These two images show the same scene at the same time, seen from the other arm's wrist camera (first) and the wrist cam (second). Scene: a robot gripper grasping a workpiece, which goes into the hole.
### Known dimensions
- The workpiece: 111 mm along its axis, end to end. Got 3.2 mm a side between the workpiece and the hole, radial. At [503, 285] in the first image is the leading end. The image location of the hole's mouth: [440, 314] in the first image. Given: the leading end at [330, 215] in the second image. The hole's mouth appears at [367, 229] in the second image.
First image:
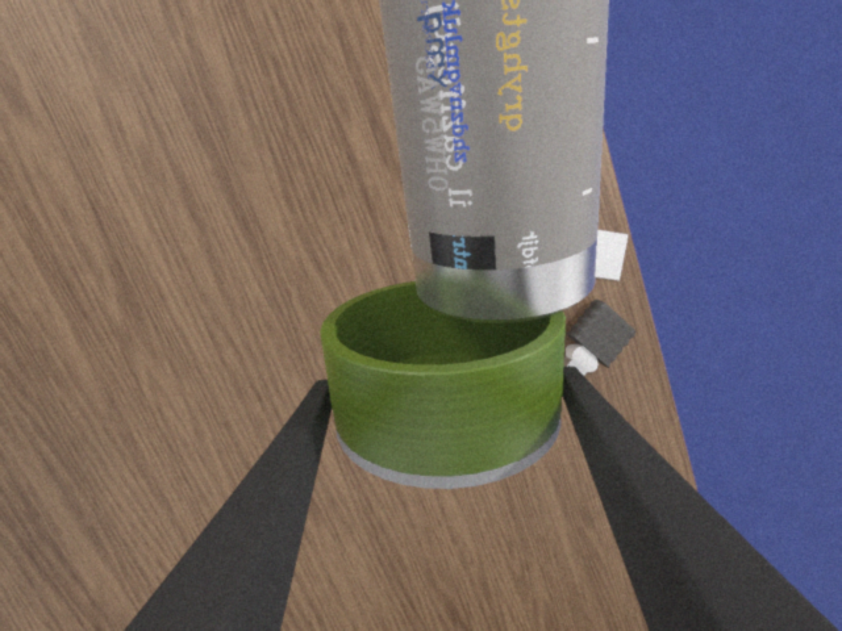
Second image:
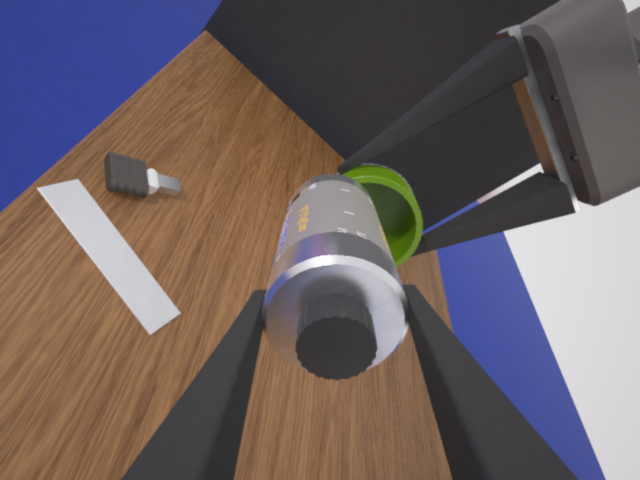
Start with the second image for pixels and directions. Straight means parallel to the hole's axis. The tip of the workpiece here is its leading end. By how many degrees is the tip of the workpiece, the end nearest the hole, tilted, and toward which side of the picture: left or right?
5° to the left
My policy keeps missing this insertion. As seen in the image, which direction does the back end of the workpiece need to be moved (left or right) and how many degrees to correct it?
Left, 5 degrees
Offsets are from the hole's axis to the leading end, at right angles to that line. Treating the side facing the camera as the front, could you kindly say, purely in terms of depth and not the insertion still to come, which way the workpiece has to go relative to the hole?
Toward the back
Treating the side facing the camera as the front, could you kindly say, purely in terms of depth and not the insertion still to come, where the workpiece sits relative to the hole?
In front of it
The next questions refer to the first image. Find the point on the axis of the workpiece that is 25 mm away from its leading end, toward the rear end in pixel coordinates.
[499, 199]
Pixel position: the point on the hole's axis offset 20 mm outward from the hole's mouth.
[436, 240]
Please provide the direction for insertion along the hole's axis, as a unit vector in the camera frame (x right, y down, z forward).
[0.07, 0.92, 0.38]
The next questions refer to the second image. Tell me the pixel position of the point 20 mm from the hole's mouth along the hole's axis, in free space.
[367, 244]
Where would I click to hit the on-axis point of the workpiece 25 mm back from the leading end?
[331, 232]
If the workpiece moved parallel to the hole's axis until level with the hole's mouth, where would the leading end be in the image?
[331, 213]
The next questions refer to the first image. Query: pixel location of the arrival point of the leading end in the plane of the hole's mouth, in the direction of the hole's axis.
[503, 292]
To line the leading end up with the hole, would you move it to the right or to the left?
Left
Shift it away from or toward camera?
Toward
